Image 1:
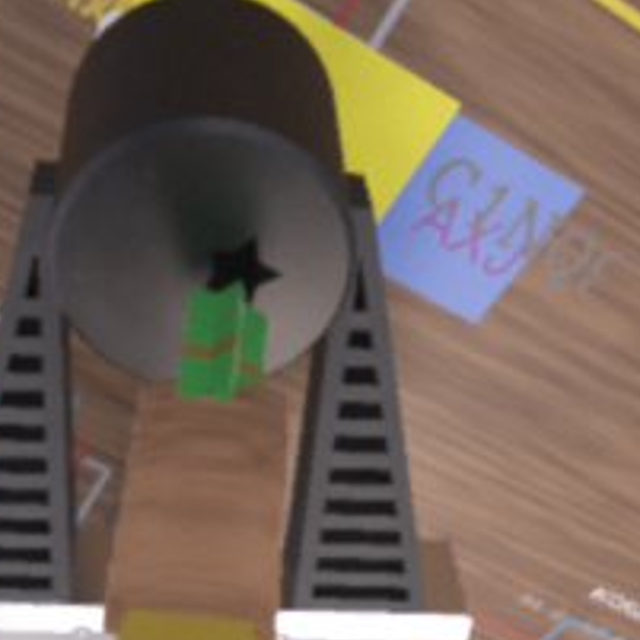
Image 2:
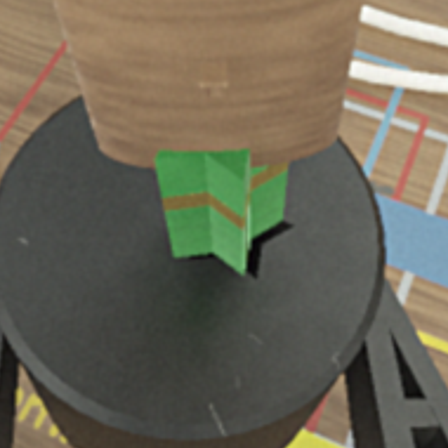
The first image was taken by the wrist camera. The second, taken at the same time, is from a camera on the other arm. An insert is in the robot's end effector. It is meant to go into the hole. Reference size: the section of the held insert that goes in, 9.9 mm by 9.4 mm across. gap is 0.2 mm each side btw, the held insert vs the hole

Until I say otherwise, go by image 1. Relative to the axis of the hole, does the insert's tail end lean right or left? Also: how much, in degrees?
left, 5°
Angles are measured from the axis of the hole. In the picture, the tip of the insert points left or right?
right
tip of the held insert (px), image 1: (225, 312)
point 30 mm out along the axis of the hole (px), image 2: (271, 28)
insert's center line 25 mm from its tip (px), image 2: (213, 62)
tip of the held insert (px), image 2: (222, 223)
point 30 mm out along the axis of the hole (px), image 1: (244, 441)
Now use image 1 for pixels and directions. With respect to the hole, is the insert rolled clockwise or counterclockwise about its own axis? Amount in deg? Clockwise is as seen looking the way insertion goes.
0°
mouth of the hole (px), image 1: (238, 273)
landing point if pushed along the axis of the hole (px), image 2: (218, 246)
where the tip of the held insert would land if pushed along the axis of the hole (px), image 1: (224, 287)
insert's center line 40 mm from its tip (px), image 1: (196, 562)
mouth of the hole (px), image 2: (235, 226)
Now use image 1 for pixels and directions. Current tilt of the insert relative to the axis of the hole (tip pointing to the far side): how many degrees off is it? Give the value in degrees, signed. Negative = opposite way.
-1
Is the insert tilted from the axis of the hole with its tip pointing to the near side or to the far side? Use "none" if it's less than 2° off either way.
none
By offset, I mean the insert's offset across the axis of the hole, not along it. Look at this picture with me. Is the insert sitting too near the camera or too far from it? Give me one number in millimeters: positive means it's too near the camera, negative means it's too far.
-1.8 mm
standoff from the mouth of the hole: 0.50 cm
